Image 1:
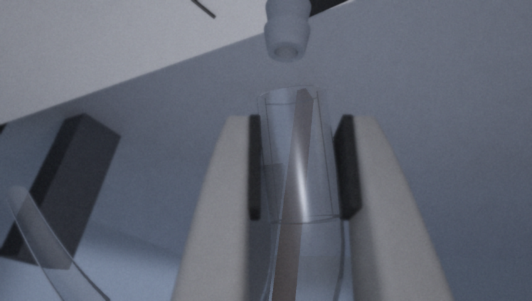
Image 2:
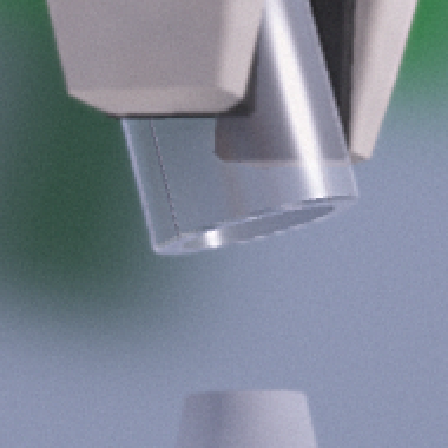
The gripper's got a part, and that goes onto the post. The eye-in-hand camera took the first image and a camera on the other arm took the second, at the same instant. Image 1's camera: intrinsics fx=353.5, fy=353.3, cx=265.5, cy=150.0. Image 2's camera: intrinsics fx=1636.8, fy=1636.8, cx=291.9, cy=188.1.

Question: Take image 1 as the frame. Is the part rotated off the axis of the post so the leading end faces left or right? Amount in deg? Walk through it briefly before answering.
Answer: Leading end at [291, 96]
20 mm back along its center line: [301, 185]
If it were straight, that would be at [287, 183]
The difference has a component of 14.5 px right
At about 4.74 px/mm, that's 14.5 / 4.74 = 3.1 mm
Its back end leans asin(3.1 / 20) = 9° that way, so its leading end points left
So: Left, 9°
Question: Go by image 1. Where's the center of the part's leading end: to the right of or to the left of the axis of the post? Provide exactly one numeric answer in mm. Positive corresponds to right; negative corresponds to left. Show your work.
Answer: Leading end at [291, 96], post at [286, 52]
Gap along the axis ≈ 12.3 mm
Pushed straight on, it lands at [292, 48]
Its miss has a component of 6.6 px right
Scale that way ≈ 4.24 px/mm
Offset = 6.6 / 4.24 = 1.6 mm
So: 1.6
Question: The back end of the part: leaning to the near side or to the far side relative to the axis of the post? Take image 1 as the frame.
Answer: Far side
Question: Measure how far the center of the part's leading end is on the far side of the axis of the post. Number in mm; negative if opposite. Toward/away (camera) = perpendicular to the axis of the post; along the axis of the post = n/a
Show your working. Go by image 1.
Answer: Image 1: leading end at [291, 96], post at [286, 52]
Image 2: leading end at [257, 228], post at [244, 395]
Let g be the gap along the axis, d the offset away from image 1's camera, and s the offset to the right in image 1
s ≈ 1.5 mm
In image 1 it looks 9.3 mm out along the axis: 0.84 g + 0.54 d - 0.01 s = 9.3
In image 2 it looks 1.2 mm across the axis (right is positive): -0.93 d - 0.36 s = 1.2
Solving: g = 12.3 mm, d = -1.9 mm
So: -1.9
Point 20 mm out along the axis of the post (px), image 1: [282, 131]
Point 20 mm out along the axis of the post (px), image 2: [240, 134]
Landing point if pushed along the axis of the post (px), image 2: [260, 392]
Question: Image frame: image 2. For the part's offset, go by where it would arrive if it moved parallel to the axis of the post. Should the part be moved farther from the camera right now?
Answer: Yes
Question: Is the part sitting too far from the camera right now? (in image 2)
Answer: No
